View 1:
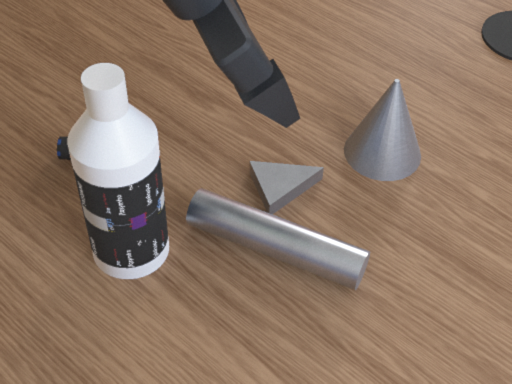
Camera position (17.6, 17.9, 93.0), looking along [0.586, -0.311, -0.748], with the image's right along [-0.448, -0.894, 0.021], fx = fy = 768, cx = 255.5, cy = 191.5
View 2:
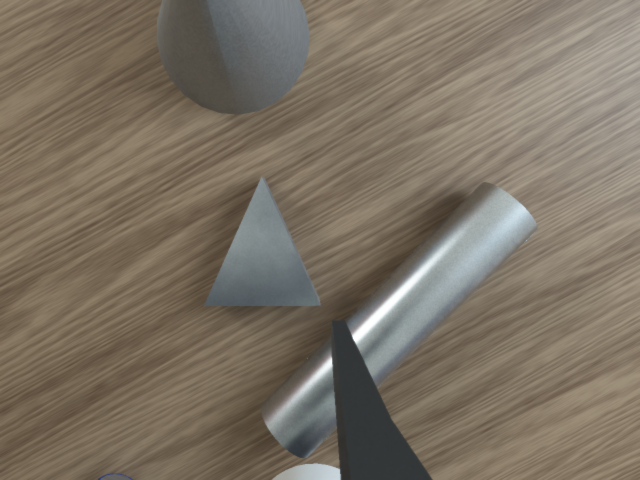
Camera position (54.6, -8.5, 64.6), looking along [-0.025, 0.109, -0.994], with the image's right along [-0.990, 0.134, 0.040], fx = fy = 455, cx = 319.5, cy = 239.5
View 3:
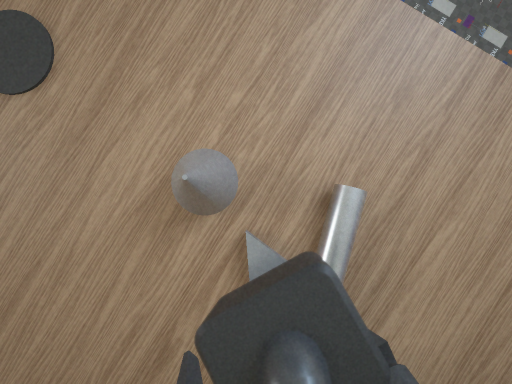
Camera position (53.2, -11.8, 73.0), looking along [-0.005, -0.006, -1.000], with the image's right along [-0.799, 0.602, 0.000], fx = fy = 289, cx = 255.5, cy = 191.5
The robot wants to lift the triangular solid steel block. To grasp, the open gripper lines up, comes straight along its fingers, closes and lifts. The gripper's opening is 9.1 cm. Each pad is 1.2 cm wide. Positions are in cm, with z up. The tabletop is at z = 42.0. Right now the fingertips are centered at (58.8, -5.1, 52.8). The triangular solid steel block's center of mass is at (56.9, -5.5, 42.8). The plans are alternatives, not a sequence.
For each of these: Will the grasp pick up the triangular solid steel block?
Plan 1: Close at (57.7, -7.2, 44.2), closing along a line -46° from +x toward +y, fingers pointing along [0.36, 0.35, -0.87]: No
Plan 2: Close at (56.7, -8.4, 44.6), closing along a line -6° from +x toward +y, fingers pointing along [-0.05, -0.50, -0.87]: No
